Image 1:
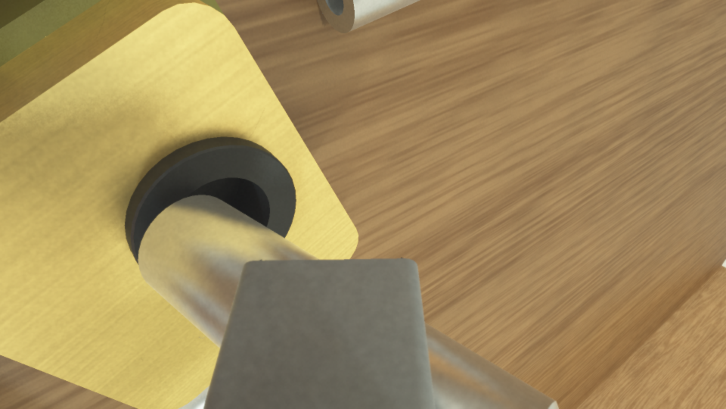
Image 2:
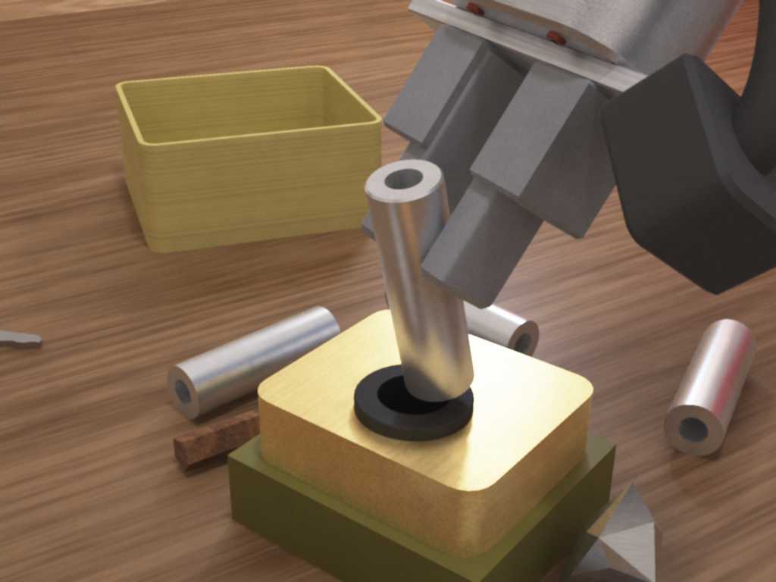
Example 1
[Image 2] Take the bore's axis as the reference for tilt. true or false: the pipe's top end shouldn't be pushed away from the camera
false
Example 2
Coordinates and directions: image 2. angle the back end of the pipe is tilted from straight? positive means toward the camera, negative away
+9.2°
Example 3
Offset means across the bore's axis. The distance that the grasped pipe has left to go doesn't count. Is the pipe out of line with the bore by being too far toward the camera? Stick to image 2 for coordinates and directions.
No
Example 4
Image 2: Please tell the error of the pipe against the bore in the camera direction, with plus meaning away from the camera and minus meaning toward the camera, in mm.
+3.0 mm
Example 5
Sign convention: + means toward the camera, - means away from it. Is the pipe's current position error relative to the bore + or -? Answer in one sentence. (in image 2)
The error is -.
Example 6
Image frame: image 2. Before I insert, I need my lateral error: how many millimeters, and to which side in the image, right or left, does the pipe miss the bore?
7.2 mm, right
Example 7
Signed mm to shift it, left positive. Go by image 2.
7.2 mm
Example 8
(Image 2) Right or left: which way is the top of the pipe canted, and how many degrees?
Left, 9.6 degrees
